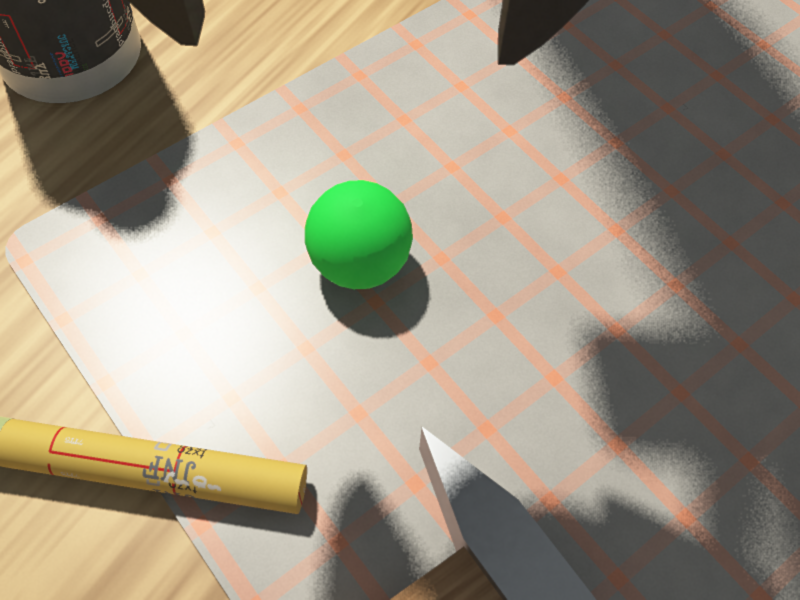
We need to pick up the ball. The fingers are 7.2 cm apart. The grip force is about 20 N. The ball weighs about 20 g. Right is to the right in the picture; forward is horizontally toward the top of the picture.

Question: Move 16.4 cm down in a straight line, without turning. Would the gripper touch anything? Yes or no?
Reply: Yes
